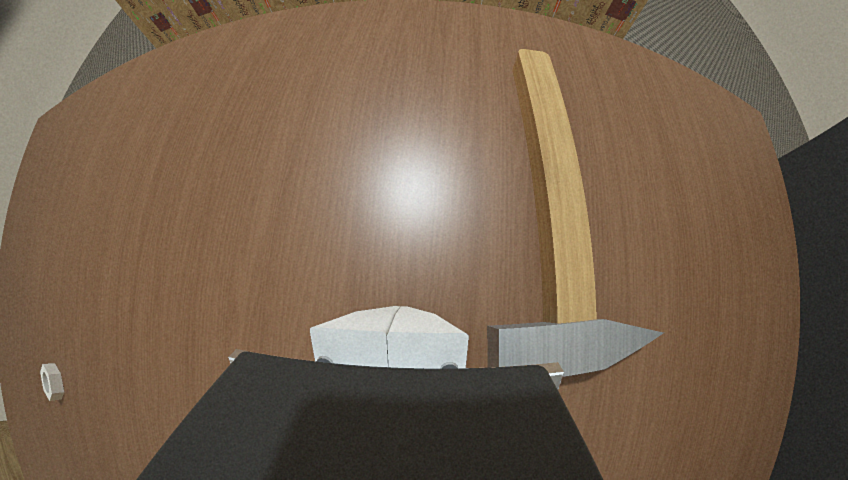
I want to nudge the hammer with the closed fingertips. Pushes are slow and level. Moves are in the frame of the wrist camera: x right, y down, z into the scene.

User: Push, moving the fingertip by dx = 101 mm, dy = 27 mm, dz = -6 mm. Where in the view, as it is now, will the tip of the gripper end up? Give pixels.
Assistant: (608, 364)

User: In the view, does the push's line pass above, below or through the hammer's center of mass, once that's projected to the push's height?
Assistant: Below it

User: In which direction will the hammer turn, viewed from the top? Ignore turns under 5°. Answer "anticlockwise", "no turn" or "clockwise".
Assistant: anticlockwise

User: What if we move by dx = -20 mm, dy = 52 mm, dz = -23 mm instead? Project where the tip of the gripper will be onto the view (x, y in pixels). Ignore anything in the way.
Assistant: (351, 445)

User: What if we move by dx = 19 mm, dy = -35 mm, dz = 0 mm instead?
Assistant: (445, 237)
